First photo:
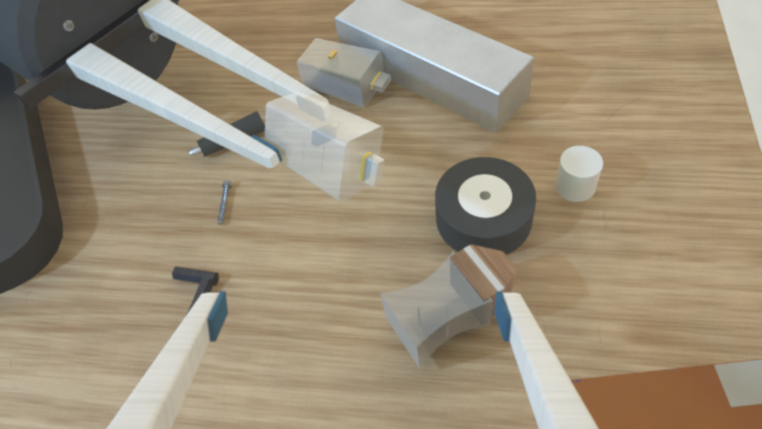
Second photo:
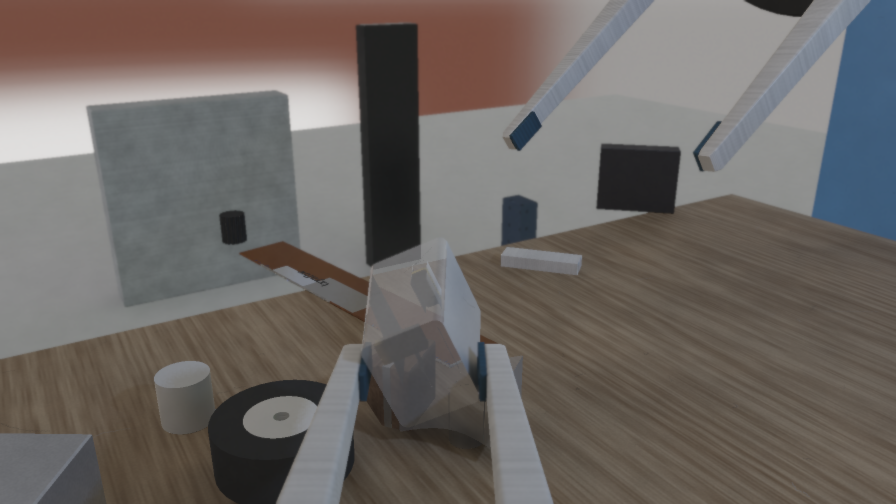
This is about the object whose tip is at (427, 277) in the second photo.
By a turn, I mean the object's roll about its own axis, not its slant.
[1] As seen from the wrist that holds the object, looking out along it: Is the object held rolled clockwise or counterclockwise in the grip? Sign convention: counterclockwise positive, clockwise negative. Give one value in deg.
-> +24

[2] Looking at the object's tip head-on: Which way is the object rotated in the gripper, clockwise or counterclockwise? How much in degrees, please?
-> 24° clockwise

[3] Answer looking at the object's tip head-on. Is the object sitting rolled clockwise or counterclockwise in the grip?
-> clockwise

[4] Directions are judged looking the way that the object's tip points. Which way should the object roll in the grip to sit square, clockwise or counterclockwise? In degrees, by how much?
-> 24° clockwise
